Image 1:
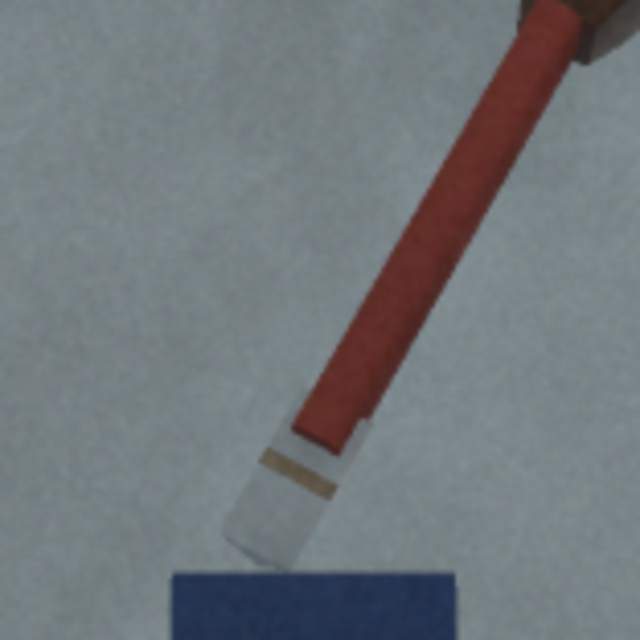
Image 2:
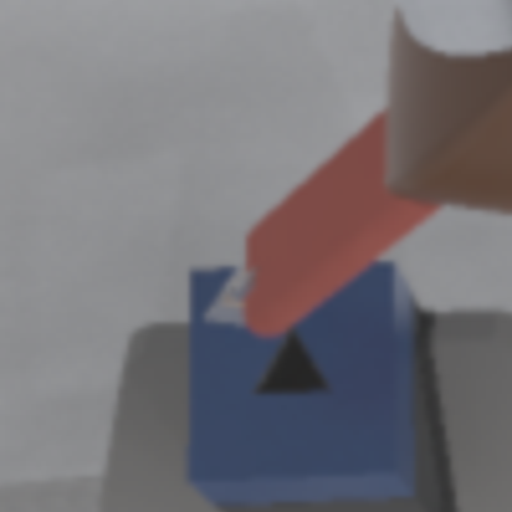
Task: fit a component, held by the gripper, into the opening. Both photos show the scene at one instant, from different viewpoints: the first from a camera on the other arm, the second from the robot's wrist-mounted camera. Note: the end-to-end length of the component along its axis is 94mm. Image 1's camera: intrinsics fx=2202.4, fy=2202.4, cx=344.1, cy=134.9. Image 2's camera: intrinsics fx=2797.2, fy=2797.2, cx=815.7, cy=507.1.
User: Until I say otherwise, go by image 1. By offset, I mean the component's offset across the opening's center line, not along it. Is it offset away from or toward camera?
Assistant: Away
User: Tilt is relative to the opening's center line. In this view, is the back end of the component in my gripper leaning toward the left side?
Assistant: No
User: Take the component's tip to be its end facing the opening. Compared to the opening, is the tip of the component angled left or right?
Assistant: Left.
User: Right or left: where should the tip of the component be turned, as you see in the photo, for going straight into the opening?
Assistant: right
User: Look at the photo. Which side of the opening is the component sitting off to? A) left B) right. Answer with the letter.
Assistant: A
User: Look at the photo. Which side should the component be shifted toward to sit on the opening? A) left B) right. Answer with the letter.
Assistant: B
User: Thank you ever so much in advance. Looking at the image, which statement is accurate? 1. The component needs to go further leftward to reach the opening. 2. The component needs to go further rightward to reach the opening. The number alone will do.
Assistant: 2
